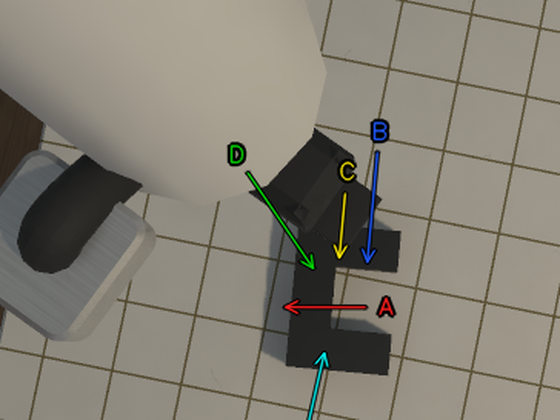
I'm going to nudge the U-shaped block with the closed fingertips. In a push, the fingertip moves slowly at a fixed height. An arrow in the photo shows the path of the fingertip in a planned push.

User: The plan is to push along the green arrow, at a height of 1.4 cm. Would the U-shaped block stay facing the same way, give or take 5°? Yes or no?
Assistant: No
